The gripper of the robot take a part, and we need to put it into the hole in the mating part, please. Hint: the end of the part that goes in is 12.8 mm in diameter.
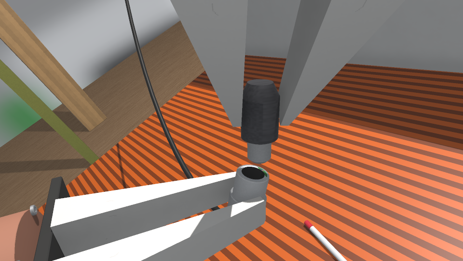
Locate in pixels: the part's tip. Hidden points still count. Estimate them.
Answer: [259, 159]
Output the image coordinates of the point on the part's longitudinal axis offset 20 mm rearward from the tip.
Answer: [259, 125]
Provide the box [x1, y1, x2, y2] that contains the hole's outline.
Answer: [241, 166, 264, 179]
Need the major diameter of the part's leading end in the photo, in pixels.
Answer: 16 px
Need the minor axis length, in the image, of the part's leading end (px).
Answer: 8 px
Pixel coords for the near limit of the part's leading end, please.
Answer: [258, 163]
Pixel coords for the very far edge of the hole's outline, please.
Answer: [254, 167]
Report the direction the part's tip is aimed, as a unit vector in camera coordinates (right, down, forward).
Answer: [0.02, 0.92, 0.39]
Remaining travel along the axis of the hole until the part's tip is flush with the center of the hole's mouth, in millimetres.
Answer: 11.3 mm
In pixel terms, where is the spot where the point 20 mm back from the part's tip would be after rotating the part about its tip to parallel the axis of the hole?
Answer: [266, 126]
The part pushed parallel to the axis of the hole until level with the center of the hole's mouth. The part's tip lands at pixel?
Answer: [255, 177]
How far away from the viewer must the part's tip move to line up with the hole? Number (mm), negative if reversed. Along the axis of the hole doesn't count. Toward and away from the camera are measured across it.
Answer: 4.0
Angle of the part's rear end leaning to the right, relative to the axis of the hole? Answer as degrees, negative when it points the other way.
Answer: -10
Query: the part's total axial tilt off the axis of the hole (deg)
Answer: 10 deg
